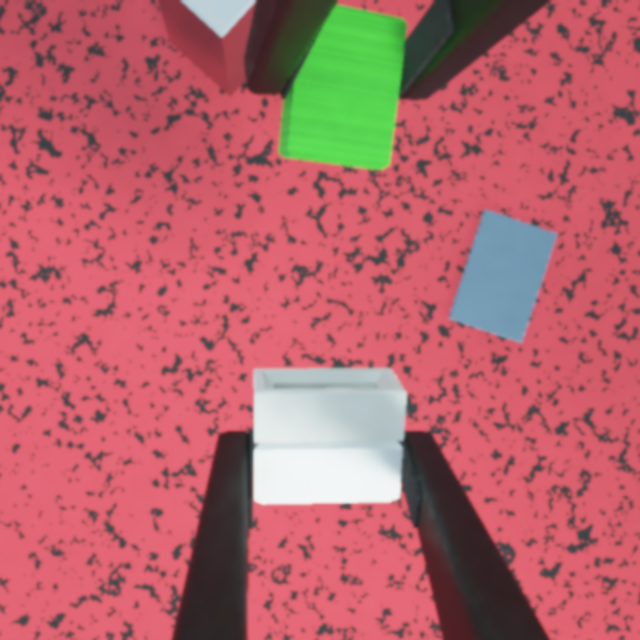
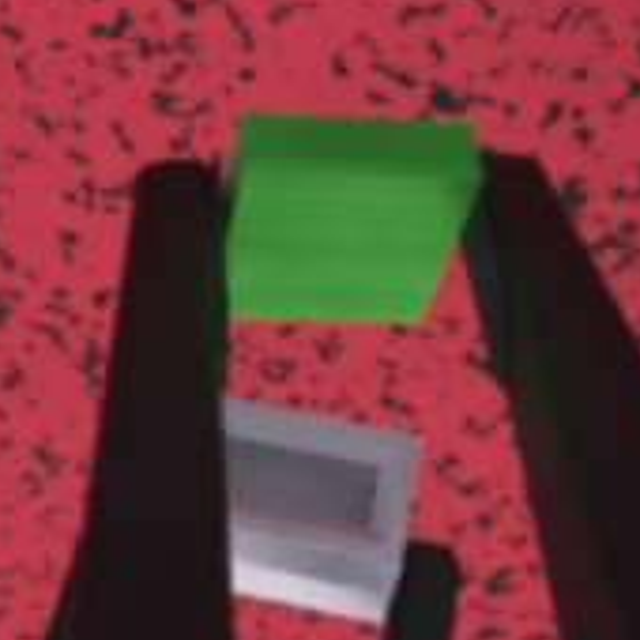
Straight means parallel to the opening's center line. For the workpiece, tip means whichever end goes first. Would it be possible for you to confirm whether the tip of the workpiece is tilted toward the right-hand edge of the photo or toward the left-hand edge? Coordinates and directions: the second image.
It is tilted toward the left-hand edge.

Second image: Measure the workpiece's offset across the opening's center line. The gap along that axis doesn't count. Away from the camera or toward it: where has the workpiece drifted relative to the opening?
Away from it

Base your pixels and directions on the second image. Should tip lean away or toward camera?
away

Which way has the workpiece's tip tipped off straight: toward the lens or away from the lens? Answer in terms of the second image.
Toward the lens, by 5°.

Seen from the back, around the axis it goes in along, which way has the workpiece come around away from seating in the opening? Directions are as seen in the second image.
Counterclockwise

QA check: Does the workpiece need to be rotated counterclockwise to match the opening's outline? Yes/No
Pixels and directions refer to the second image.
No
